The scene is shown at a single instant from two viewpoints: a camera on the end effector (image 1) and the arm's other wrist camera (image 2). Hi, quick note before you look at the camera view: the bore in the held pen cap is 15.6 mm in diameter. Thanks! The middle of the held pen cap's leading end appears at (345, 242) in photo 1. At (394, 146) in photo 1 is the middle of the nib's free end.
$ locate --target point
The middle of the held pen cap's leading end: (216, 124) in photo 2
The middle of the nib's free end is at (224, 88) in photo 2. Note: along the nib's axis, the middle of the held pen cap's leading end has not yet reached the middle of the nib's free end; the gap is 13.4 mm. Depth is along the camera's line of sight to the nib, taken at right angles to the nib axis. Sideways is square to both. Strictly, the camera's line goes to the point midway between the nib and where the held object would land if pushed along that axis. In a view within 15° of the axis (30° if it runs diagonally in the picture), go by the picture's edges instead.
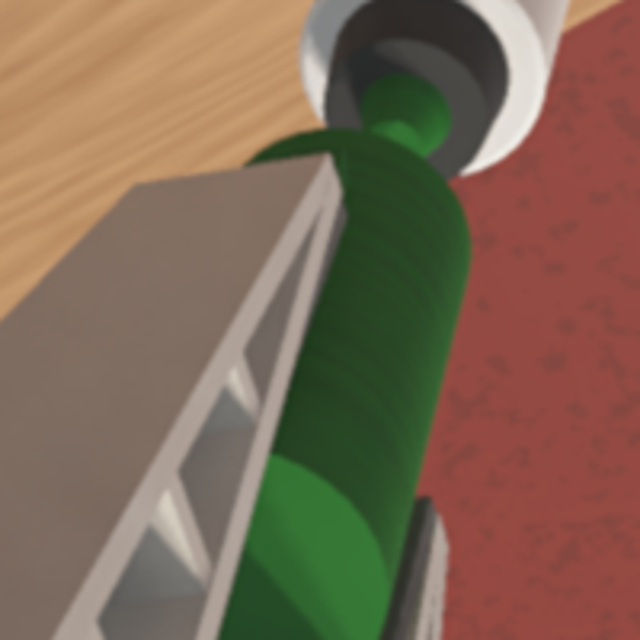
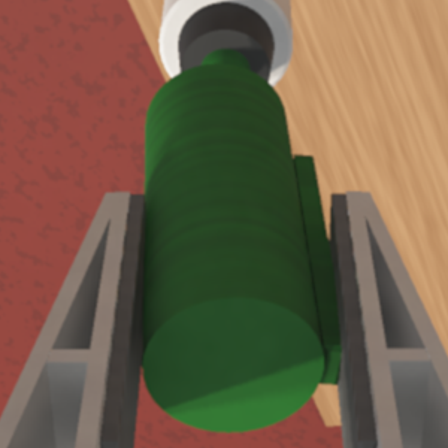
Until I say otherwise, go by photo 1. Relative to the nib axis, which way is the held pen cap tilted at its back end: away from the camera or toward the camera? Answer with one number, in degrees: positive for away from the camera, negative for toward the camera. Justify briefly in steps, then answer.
Leading end at (345, 242)
30 mm back along its center line: (276, 442)
If it were straight, that would be at (261, 468)
The difference has a component of 28.7 px toward the camera
At about 12.8 px/mm, that's 28.7 / 12.8 = 2.2 mm
Its back end leans asin(2.2 / 30) = 4° that way, so its leading end points away from the camera
So: -4
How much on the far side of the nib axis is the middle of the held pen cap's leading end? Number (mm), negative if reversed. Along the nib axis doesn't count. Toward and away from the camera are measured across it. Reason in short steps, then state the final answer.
Photo 1: leading end at (345, 242), nib at (394, 146)
Photo 2: leading end at (216, 124), nib at (224, 88)
Let g be the gap along the axis, d the offset away from photo 1's camera, and s the offset to the right in photo 1
s ≈ -1.0 mm
In photo 1 it looks 7.9 mm out along the axis: 0.48 g + 0.88 d = 7.9
In photo 2 it looks 4.7 mm out along the axis: 0.46 g - 0.45 d + 0.77 s = 4.7
Solving: g = 13.5 mm, d = 1.6 mm
So: 1.6
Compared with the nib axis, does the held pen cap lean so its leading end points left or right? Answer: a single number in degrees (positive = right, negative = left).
-1
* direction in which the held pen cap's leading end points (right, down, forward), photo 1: [-0.03, -0.46, 0.89]
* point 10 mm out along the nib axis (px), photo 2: (223, 123)
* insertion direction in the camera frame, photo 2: [0.01, -0.55, 0.84]
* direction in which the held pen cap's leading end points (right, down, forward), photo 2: [-0.05, -0.59, 0.81]
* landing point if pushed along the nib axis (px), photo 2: (218, 77)
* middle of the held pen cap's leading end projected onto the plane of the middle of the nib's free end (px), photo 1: (375, 159)
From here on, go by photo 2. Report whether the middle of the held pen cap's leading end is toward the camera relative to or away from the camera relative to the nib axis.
toward
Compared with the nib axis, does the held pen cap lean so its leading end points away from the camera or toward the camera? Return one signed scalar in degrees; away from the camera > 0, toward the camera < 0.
-3
